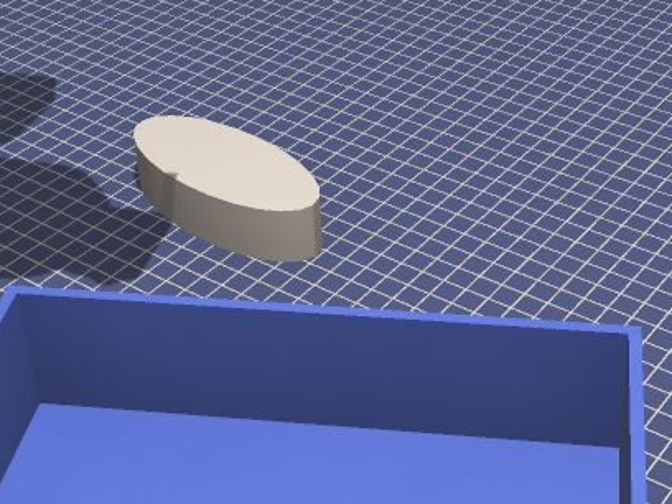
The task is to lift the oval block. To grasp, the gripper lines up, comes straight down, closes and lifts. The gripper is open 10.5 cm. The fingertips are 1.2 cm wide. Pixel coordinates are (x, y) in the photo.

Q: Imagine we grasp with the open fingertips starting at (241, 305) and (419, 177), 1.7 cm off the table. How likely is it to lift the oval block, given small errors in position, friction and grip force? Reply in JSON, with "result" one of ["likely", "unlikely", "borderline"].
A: {"result": "unlikely"}
